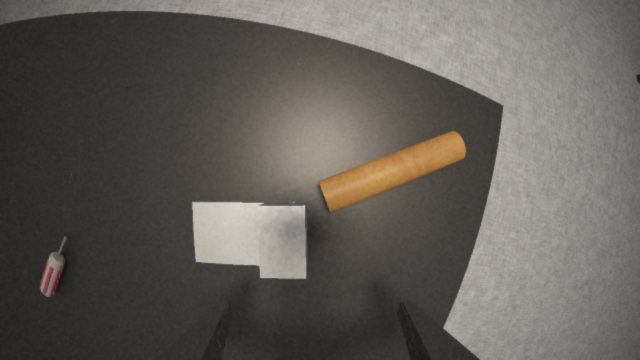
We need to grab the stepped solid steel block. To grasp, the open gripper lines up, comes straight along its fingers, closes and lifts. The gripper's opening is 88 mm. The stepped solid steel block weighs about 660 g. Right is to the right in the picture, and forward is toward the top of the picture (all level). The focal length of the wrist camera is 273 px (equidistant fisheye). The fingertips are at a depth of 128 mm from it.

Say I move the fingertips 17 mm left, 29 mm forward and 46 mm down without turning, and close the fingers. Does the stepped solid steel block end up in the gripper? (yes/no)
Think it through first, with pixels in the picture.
Open fingertips: (223, 239) and (355, 239)
Their height above the table: 25 mm
Way in: clear.
The fingers overlap it by 18 mm from their tips.
Width at the pads: 28 mm
Once gripped, the pads press on it head-on.
Weight: about 660 g
Center of mass: (262, 235)
The pads can hold that.
Answer: yes
